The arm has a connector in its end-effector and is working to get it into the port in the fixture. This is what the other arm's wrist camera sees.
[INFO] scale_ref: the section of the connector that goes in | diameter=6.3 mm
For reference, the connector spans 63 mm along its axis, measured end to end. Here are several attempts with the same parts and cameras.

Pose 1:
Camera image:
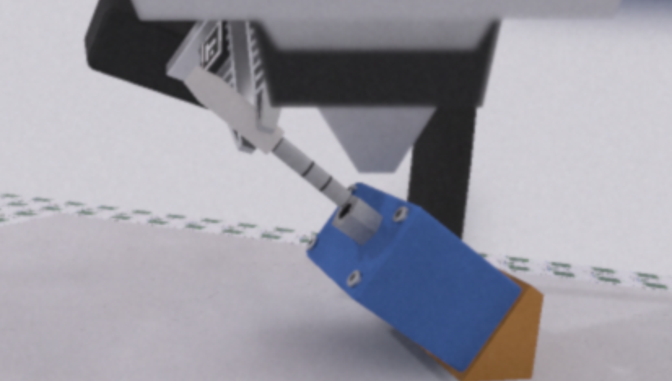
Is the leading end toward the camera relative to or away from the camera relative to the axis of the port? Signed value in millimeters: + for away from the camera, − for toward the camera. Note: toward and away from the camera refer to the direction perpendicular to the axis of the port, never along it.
-1
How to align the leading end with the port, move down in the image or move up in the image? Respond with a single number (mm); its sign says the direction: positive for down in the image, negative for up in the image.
3
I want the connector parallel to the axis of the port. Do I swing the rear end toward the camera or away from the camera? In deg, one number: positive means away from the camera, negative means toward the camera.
-5.1
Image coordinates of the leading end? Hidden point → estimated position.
(346, 201)
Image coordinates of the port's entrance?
(345, 211)
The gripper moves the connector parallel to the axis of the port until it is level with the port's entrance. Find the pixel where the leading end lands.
(351, 204)
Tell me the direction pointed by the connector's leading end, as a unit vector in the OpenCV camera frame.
[0.74, 0.59, 0.32]
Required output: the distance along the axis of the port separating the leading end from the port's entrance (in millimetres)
2 mm

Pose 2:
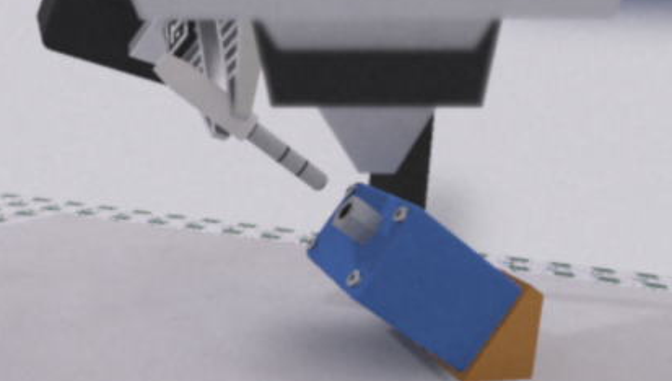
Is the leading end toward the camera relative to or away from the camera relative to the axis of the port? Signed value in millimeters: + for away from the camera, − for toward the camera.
2
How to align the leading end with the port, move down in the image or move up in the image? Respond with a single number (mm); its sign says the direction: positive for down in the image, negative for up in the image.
3
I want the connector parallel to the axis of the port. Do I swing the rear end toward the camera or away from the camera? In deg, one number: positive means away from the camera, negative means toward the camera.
0.0
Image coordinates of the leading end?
(323, 184)
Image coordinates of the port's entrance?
(345, 211)
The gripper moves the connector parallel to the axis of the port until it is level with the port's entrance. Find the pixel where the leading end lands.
(348, 203)
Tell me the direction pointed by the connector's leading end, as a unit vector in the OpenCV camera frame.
[0.74, 0.54, 0.40]
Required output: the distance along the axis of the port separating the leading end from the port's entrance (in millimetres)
11 mm

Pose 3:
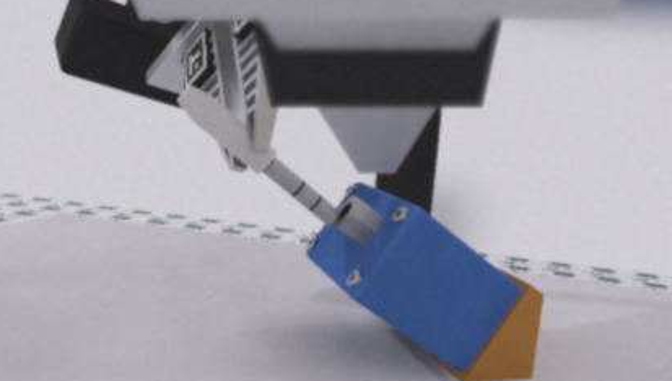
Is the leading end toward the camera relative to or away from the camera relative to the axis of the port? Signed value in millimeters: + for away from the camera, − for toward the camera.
2
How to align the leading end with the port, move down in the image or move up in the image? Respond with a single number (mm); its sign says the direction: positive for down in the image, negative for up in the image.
-4
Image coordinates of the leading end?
(335, 219)
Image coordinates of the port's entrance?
(345, 211)
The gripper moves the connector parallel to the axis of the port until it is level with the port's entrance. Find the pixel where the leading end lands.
(335, 220)
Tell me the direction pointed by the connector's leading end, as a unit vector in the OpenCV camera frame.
[0.70, 0.59, 0.40]
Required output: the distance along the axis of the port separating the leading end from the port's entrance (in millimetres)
0 mm
